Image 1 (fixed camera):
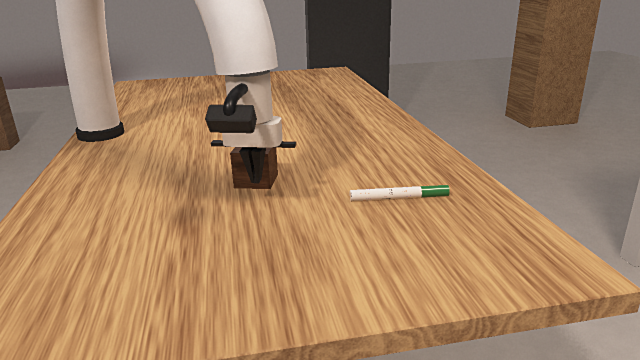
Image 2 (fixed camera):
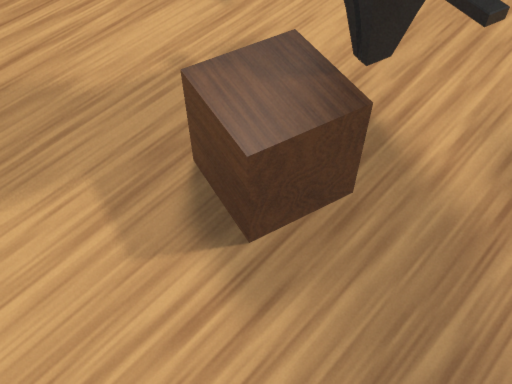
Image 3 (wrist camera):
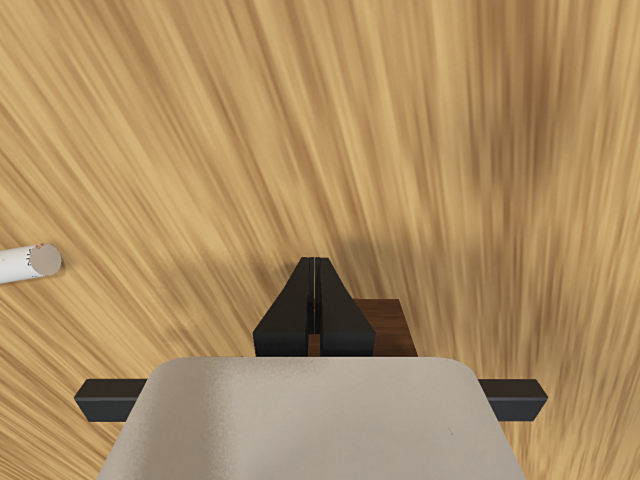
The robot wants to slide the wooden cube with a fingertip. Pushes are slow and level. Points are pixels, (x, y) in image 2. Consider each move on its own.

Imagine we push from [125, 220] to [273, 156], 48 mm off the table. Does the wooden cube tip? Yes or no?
No

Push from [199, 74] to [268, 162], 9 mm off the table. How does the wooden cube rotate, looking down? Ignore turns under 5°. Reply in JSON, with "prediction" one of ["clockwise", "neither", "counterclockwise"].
{"prediction": "neither"}

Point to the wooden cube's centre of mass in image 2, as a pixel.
[272, 135]

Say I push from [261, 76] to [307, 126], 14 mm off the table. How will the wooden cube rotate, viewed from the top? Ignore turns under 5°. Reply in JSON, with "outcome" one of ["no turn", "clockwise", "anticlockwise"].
{"outcome": "clockwise"}

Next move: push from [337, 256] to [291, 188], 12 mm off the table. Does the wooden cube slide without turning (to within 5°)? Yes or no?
Yes

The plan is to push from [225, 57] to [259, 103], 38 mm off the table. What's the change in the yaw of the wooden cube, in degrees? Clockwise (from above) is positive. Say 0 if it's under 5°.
0

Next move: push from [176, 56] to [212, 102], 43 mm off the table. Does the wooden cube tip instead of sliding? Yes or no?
No

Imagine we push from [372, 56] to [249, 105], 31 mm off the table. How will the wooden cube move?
It slides, and turns counterclockwise by about 35° (seen from above).

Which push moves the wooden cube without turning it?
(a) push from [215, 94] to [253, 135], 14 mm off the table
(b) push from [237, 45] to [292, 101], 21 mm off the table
(a)
